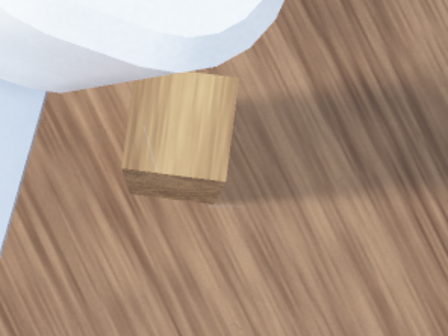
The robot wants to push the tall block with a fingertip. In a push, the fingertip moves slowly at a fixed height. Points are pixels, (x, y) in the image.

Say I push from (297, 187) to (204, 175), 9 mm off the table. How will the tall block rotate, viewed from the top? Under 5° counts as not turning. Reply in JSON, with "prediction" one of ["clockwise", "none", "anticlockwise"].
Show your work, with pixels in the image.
In the image, it goes mostly left.
The center of mass is at (178, 141). Projected to the push's height, it's at (177, 153).
The push's line passes below the center of mass.
Pushing left, below the center of mass, turns it clockwise.
Answer: {"prediction": "clockwise"}
